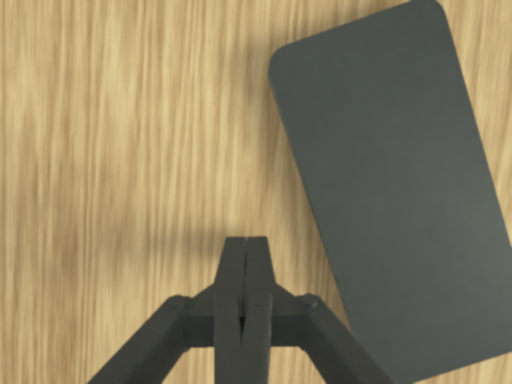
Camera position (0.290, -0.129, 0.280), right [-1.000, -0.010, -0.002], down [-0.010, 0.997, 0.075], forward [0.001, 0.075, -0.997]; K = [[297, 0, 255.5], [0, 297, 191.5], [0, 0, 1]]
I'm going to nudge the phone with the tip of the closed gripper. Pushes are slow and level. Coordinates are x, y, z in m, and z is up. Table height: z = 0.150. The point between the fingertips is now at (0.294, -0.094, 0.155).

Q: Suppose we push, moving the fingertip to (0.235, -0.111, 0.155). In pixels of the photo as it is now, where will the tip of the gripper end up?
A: (384, 210)

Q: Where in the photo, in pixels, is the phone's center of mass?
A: (400, 202)

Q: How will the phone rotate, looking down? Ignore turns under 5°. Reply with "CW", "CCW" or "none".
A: none
